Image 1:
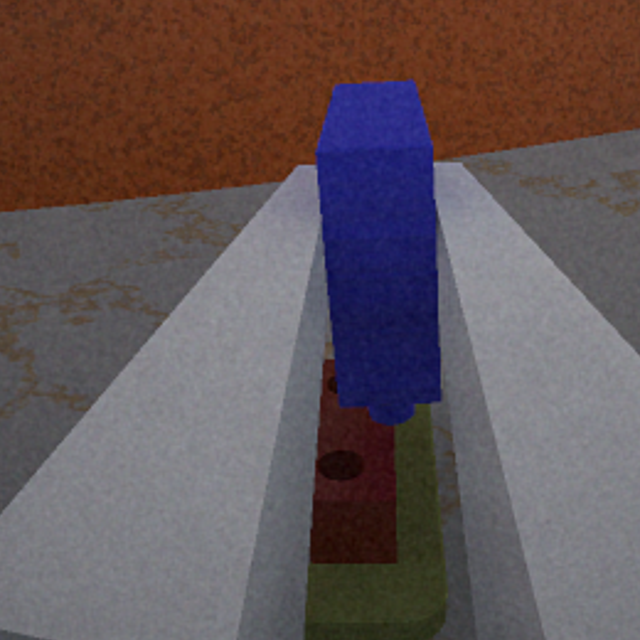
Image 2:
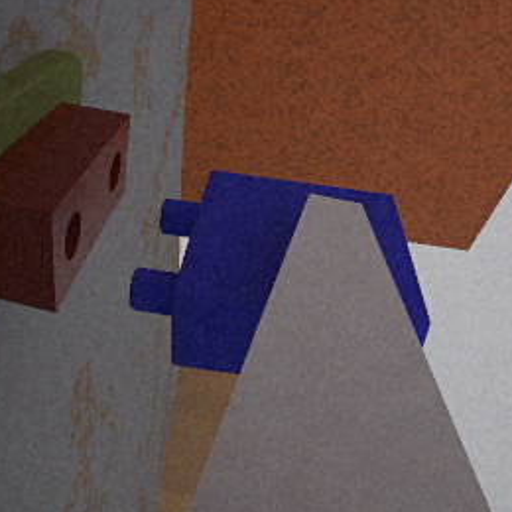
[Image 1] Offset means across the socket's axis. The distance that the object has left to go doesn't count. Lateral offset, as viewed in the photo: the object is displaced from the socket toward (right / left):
Right
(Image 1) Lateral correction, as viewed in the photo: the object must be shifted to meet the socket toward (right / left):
Left
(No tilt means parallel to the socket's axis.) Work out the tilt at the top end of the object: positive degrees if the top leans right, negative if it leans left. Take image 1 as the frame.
-2°
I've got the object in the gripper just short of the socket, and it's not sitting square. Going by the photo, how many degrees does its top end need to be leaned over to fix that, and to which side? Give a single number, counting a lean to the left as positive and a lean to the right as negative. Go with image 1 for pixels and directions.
-2°
